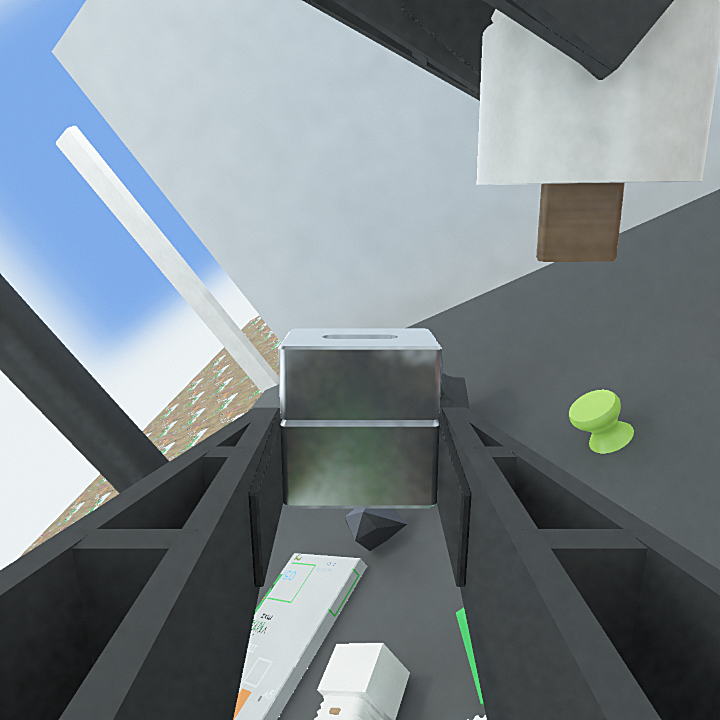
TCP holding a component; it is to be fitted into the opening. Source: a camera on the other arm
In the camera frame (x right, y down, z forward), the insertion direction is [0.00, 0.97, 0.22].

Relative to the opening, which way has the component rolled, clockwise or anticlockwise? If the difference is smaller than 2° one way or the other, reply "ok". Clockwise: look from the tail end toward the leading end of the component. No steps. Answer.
clockwise

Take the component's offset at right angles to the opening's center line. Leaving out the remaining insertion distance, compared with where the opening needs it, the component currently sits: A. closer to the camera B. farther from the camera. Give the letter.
A

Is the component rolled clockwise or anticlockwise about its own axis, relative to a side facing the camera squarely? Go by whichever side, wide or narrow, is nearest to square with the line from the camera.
anticlockwise

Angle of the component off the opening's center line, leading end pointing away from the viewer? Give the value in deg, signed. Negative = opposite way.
3

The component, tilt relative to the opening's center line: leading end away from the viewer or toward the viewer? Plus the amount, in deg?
3° away
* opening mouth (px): (360, 336)
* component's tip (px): (575, 260)
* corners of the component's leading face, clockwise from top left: (536, 260), (610, 259), (615, 261), (540, 261)
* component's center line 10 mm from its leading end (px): (583, 176)
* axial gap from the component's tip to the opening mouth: 1.15 cm
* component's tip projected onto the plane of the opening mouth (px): (568, 350)
